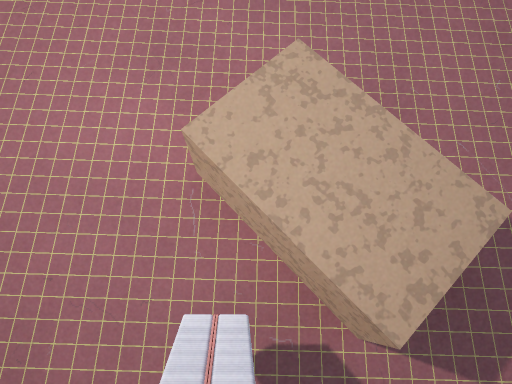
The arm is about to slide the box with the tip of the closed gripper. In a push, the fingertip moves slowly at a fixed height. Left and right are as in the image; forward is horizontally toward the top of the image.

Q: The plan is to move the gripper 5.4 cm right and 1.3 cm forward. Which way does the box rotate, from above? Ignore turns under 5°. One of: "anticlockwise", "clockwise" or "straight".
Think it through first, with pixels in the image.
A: The push goes from (216, 329) to (379, 287).
In the image, it goes mostly right.
The center of mass is at (328, 188).
The push's line passes below the center of mass.
Pushing right, below the center of mass, turns it counterclockwise.
Answer: anticlockwise

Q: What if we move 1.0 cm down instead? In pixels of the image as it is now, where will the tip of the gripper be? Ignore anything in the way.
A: (219, 327)

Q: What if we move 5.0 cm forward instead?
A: (221, 181)

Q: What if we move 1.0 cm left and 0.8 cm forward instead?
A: (187, 301)

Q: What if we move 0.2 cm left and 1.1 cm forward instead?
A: (212, 292)

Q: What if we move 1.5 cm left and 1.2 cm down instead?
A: (177, 327)

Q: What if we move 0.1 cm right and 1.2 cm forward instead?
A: (221, 289)

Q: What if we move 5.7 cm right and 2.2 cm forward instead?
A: (386, 259)
